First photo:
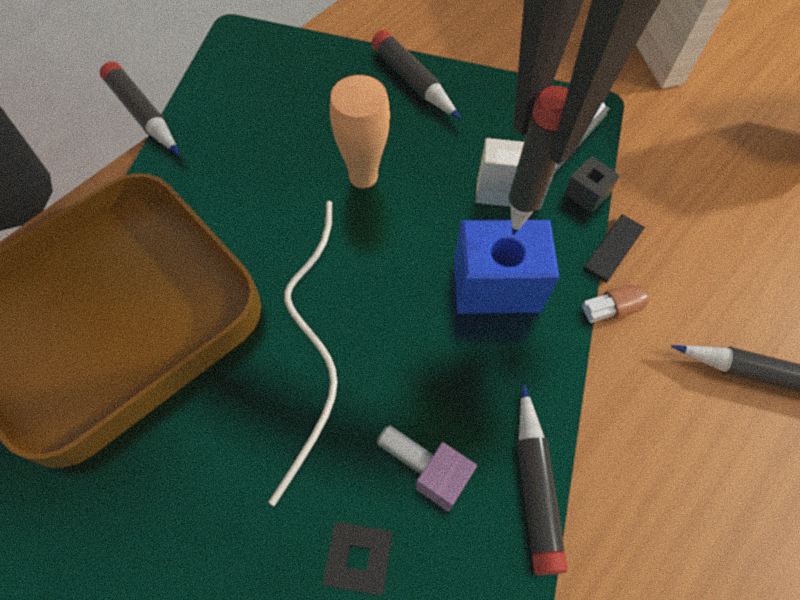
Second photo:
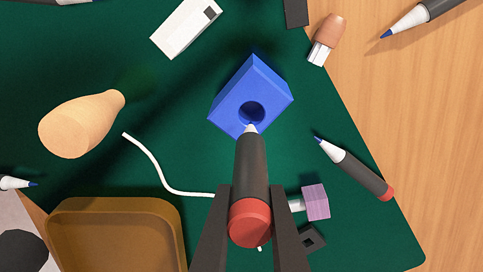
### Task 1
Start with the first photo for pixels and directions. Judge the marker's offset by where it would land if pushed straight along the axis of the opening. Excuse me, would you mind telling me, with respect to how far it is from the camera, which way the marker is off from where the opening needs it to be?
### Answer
Too far from the camera
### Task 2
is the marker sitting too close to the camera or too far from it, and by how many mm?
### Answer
too far from the camera, 1.0 mm
